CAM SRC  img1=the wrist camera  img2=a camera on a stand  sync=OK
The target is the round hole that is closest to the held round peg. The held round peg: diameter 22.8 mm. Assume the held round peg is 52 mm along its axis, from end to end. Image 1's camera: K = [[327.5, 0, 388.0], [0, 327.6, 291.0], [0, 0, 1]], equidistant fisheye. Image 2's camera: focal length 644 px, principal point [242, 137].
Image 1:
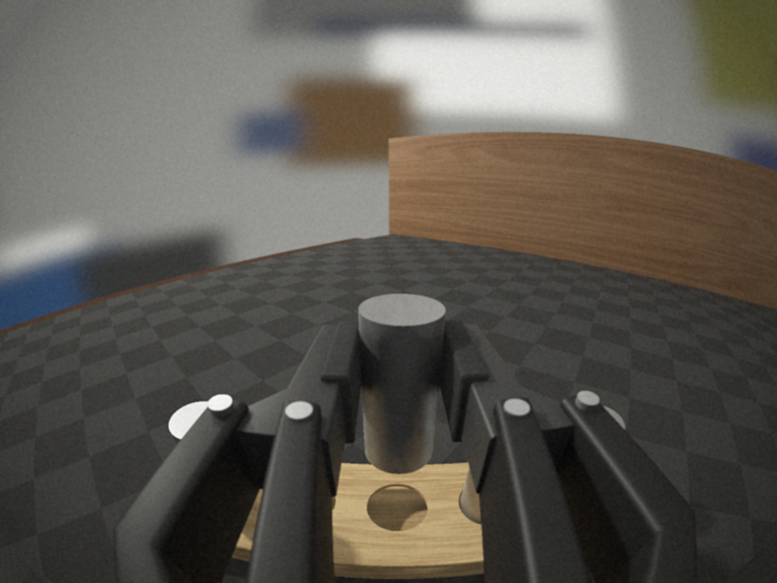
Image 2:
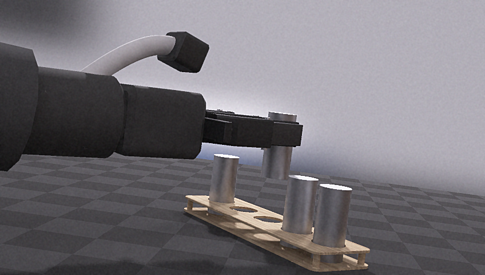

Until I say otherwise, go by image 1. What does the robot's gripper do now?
Shift the held round peg 0.9 mm nearer to the camera. Then slide it straight in.
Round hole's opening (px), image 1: [397, 506]
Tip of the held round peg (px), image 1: [398, 449]
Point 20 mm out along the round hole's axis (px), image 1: [398, 477]
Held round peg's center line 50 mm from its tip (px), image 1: [401, 314]
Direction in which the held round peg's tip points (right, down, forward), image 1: [0.00, 0.95, 0.32]
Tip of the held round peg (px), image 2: [274, 177]
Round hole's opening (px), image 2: [268, 219]
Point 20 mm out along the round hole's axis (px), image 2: [271, 194]
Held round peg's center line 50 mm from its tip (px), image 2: [282, 115]
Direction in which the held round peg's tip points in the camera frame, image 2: [-0.12, 0.99, 0.07]
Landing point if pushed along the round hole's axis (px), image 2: [269, 219]
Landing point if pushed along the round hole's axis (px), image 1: [397, 504]

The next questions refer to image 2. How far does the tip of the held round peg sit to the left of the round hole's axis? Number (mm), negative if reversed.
-0.6
